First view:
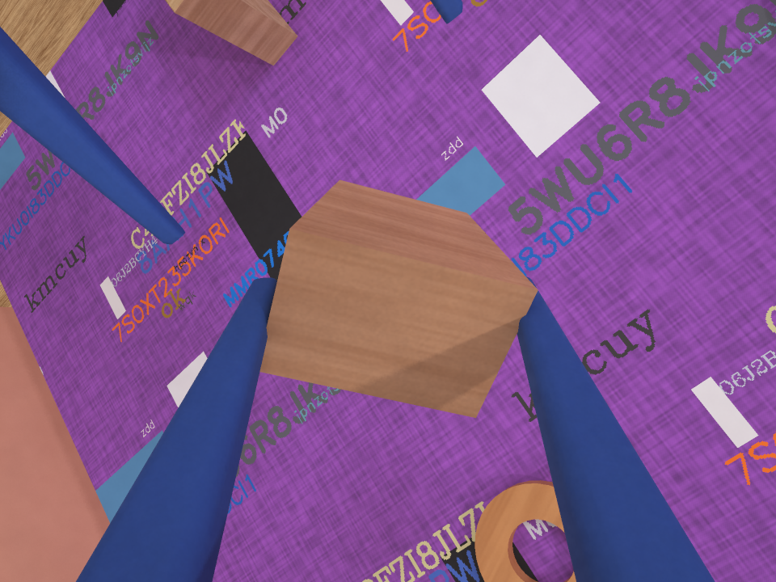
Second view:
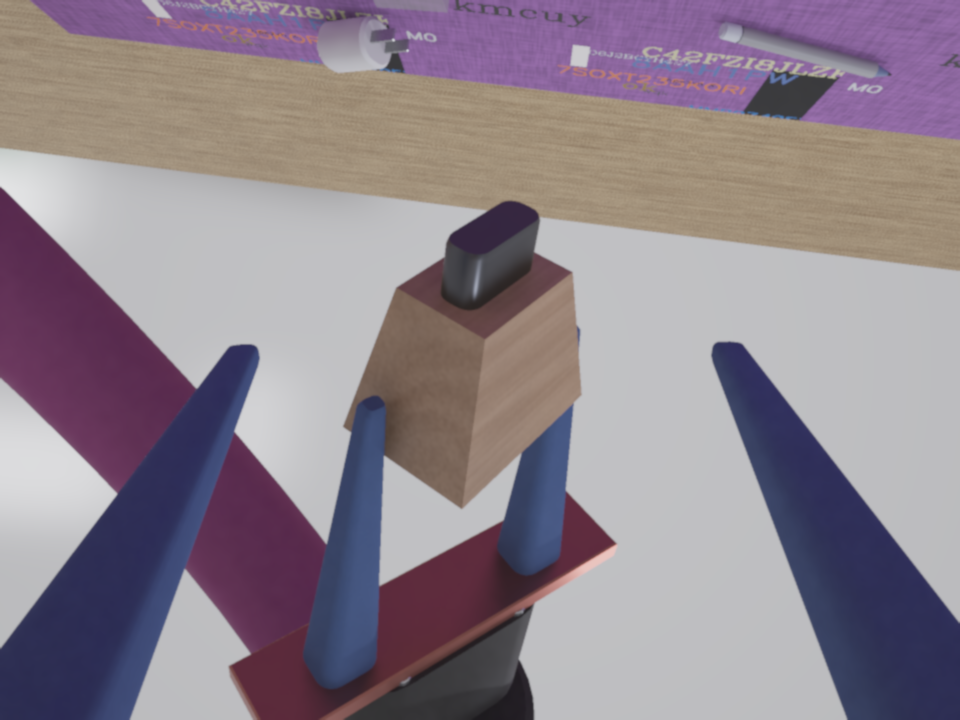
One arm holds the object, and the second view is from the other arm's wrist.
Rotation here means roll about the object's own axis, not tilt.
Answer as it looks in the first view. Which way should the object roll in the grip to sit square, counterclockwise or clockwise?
counterclockwise

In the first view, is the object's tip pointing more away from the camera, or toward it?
away

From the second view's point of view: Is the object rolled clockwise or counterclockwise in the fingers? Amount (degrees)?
16 degrees counterclockwise
